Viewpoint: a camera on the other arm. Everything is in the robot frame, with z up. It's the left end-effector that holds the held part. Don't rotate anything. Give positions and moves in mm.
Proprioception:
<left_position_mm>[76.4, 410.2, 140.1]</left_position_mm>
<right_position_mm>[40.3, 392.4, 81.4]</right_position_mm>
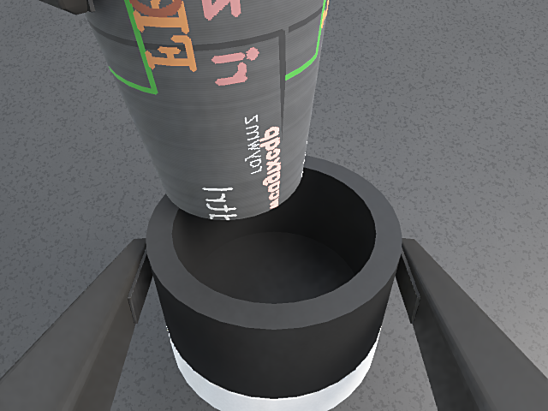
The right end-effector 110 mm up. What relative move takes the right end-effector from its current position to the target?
[0.0, 0.0, 110.0]
